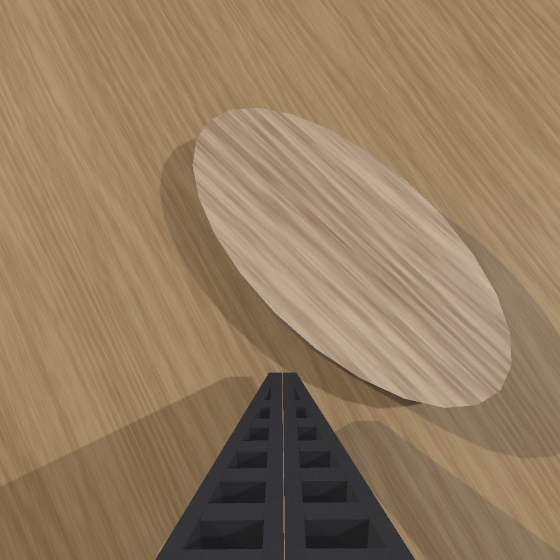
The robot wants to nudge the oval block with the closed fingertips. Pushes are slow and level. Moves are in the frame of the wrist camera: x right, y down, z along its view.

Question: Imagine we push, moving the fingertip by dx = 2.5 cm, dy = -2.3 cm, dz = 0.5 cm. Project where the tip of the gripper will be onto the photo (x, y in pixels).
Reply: [358, 315]

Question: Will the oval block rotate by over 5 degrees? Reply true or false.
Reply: true
